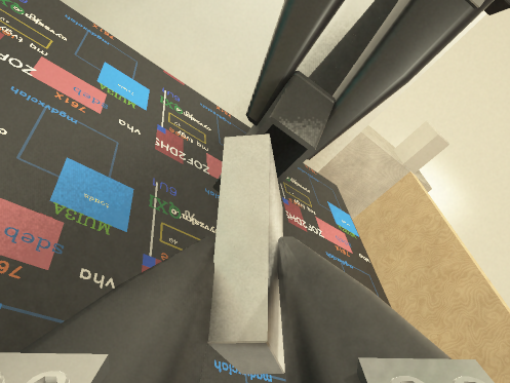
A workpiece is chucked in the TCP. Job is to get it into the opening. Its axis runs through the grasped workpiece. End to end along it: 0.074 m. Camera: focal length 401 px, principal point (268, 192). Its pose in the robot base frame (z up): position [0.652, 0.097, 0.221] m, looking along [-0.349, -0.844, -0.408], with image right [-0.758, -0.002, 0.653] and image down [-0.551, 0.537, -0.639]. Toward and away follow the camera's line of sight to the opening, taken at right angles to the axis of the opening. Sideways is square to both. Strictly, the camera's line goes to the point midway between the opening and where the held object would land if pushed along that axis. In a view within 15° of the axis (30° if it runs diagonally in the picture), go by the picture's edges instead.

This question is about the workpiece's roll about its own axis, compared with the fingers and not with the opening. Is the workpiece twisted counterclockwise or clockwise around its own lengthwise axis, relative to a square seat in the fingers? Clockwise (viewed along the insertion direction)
counterclockwise
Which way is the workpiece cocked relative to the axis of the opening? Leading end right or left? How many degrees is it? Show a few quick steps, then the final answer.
Leading end at (257, 176)
50 mm back along its center line: (254, 289)
If it were straight, that would be at (208, 271)
The difference has a component of 49.6 px right
At about 2.79 px/mm, that's 49.6 / 2.79 = 17.8 mm
Its tail end leans asin(17.8 / 50) = 21° that way, so its leading end points left
Answer: 21° left
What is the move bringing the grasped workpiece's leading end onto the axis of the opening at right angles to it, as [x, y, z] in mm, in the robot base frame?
[-1.5, -2.5, -6.0]
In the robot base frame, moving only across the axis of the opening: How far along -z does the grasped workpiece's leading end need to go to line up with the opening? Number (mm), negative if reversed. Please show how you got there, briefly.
Move right ≈ -0.7 mm, along [-0.94, 0.21, 0.27]
Move farther from the camera ≈ 6.6 mm, along [-0.33, -0.35, -0.88]
z: -0.7 × 0.27 + 6.6 × -0.88 = -6.0 mm
Answer: +6.0
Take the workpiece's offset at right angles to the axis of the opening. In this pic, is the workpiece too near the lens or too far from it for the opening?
Too near
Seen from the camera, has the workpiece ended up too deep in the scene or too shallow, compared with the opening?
Too shallow
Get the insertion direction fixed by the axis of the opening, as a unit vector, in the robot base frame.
[-0.09, -0.91, 0.40]
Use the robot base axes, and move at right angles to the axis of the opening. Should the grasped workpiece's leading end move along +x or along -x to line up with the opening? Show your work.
Move right ≈ -0.7 mm, along [-0.94, 0.21, 0.27]
Move farther from the camera ≈ 6.6 mm, along [-0.33, -0.35, -0.88]
x: -0.7 × -0.94 + 6.6 × -0.33 = -1.5 mm
Answer: -x
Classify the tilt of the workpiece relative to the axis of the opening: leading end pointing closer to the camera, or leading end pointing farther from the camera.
closer
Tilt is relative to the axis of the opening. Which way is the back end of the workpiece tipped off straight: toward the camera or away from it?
The back end is tipped away from the camera.
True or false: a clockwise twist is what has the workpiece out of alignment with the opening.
False
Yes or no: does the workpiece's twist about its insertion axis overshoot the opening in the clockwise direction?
No
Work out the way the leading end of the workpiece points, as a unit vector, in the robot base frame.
[0.27, -0.91, 0.32]
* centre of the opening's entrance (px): (258, 170)
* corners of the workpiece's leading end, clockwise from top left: (226, 137), (268, 133), (281, 207), (248, 208)
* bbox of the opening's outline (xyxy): [218, 123, 307, 207]
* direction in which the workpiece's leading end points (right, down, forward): [0.01, -0.84, 0.54]
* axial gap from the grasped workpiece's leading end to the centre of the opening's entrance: 9.2 mm
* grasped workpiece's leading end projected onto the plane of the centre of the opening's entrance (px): (264, 162)
